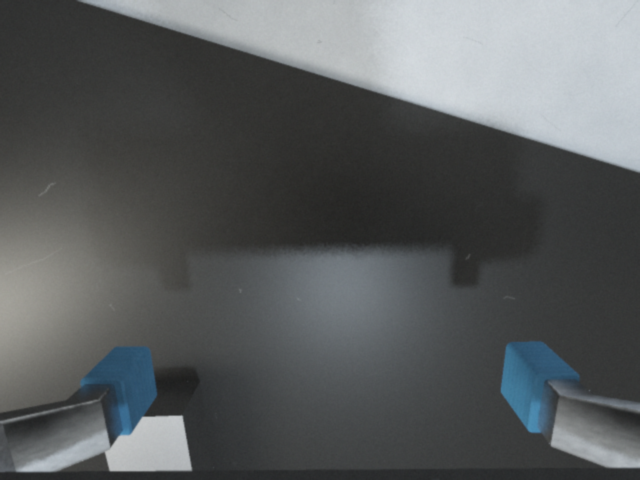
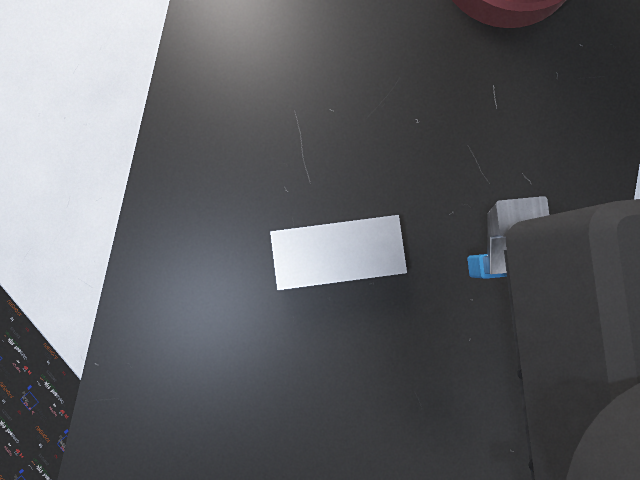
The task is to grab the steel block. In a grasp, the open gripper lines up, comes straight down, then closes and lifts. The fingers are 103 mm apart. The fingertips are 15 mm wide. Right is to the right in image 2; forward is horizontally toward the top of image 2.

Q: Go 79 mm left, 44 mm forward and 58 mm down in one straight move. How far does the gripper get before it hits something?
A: About 43 mm
